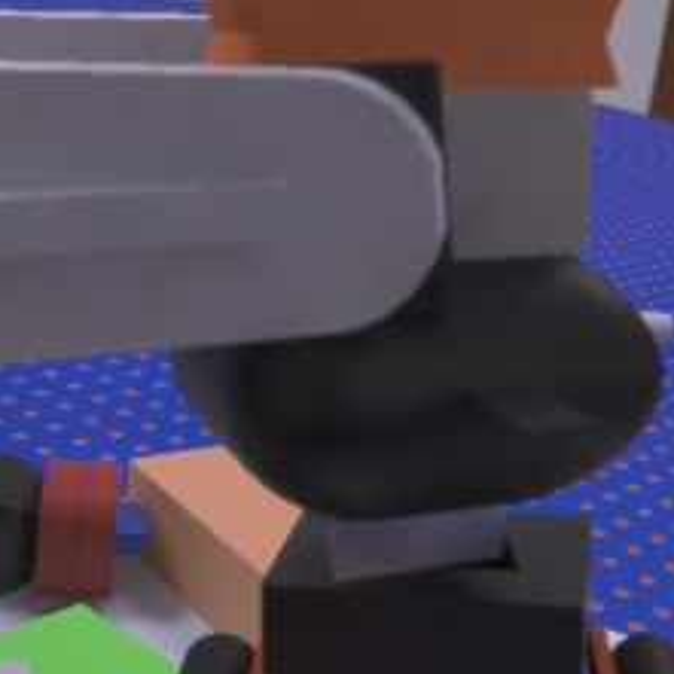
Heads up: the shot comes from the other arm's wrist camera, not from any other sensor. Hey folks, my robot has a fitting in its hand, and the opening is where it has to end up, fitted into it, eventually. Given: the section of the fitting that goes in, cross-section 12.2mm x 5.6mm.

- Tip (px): (404, 554)
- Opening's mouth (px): (435, 548)
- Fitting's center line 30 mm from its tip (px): (412, 110)
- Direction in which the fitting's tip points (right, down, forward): [-0.02, 0.97, 0.23]
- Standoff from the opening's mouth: 1.4 mm
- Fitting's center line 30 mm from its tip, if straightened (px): (405, 113)
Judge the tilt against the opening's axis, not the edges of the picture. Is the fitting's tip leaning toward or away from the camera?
It's leaning toward the camera.
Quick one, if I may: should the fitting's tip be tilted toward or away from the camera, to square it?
Away
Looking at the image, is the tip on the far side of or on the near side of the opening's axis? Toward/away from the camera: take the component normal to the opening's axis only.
Near side
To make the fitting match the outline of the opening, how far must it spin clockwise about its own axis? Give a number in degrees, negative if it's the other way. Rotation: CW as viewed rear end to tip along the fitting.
31
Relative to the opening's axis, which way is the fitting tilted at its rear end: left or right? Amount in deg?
Right, 1°
